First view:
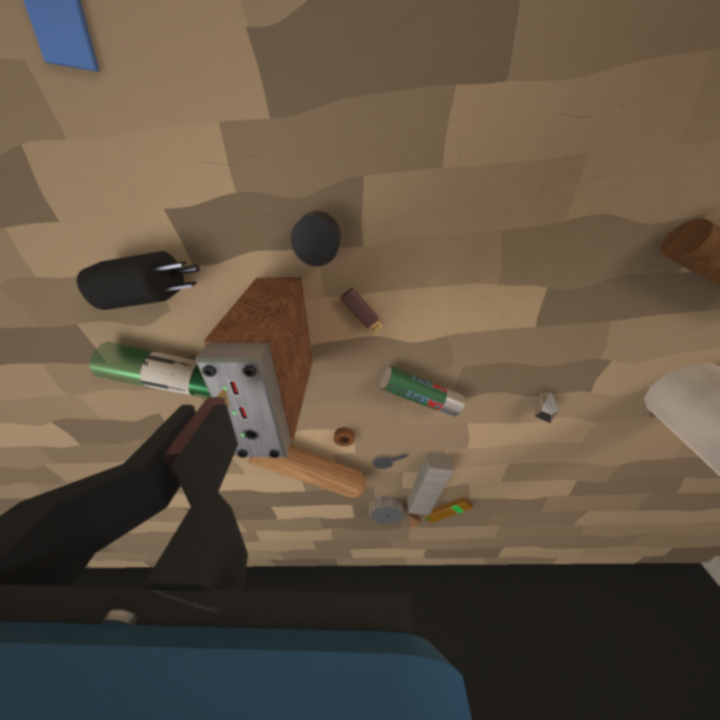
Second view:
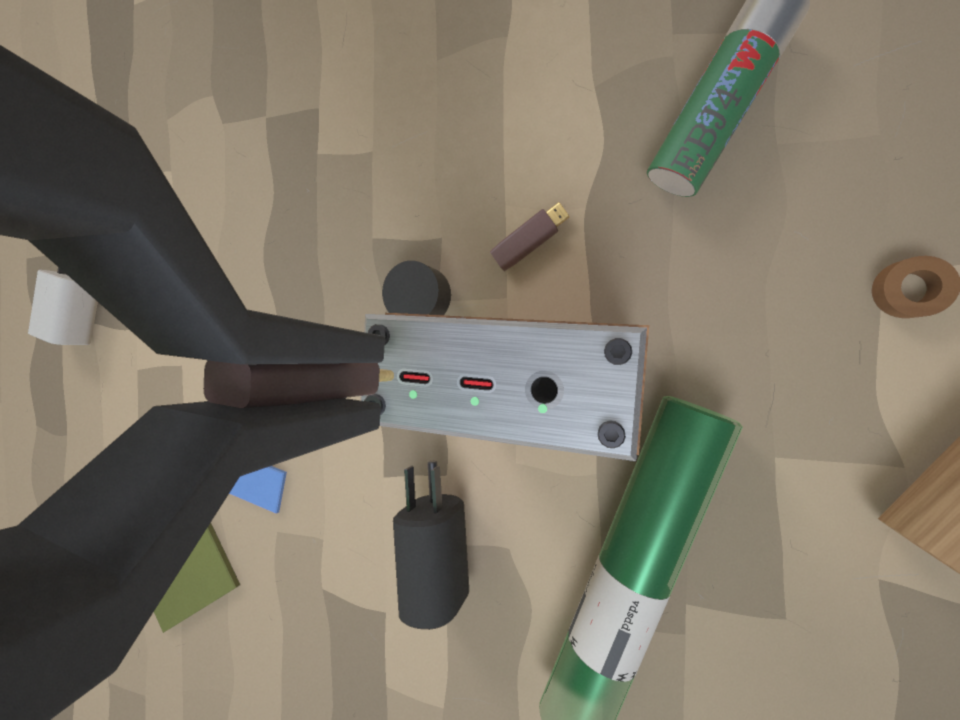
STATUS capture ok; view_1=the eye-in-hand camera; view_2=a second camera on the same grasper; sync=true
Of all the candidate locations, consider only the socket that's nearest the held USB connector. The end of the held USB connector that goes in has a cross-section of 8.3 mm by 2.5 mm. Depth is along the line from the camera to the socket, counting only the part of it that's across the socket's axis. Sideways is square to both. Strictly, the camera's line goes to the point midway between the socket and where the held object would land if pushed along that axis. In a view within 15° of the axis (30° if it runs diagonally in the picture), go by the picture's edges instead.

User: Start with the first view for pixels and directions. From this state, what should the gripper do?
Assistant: Swing the held USB connector's back end 3.8° to the right and 6.1° away from the viewer, pivoting on its tip. Shift the held USB connector 1.3 mm to the right and 3.7 mm away from the viewer. Then slide it straight in.
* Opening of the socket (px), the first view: [234, 388]
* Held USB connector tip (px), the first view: [225, 397]
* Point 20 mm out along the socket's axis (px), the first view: [216, 420]
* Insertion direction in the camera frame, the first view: [0.03, -0.59, 0.80]
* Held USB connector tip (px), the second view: [379, 374]
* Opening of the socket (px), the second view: [414, 377]
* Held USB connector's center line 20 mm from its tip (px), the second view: [311, 377]
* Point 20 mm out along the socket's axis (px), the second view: [370, 383]
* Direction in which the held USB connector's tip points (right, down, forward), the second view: [0.42, 0.00, 0.91]
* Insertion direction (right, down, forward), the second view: [0.30, -0.02, 0.95]
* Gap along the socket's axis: 10.3 mm
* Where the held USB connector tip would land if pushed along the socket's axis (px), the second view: [401, 372]
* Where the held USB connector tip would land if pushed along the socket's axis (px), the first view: [234, 381]

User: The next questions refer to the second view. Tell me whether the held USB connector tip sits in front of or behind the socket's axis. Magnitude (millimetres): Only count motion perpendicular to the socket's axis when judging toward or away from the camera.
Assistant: 3.5 mm behind

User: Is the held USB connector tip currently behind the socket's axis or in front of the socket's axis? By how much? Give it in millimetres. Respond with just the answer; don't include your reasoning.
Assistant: 3.5 mm behind

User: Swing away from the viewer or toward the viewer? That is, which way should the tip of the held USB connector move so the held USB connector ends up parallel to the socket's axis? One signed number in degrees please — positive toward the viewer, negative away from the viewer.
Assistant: -7.0

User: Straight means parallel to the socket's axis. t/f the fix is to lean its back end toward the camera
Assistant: true
